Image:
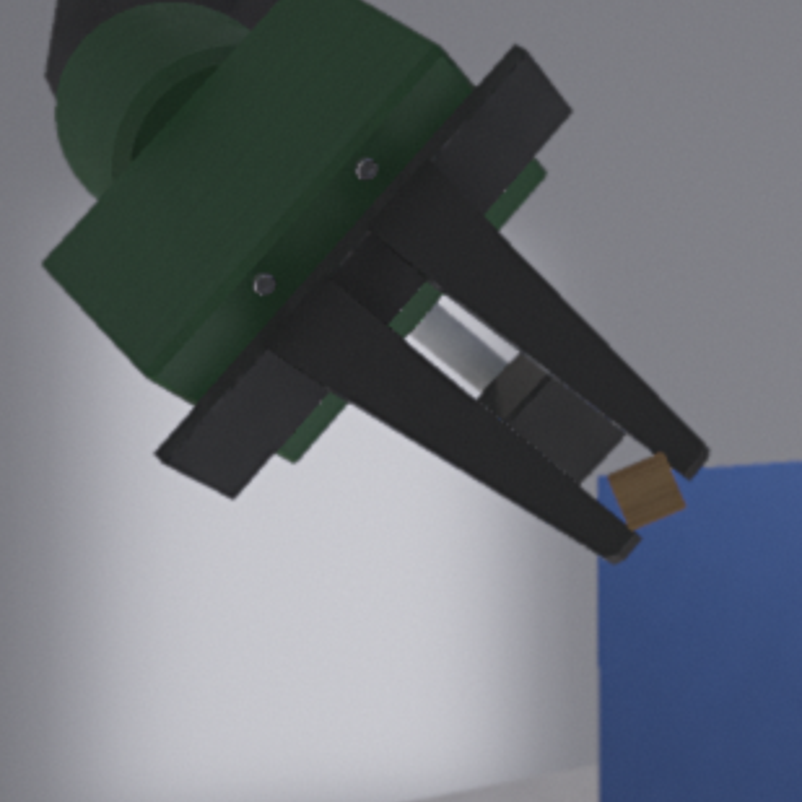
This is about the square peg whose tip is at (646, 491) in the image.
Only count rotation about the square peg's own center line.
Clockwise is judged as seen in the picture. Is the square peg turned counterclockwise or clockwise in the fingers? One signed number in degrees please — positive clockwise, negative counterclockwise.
27.2
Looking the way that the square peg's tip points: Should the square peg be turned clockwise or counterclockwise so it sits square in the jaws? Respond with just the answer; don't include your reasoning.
clockwise
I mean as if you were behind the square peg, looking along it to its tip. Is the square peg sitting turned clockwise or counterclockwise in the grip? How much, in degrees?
counterclockwise, 27.2 deg
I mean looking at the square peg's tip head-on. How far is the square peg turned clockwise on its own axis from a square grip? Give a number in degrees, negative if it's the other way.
27.2
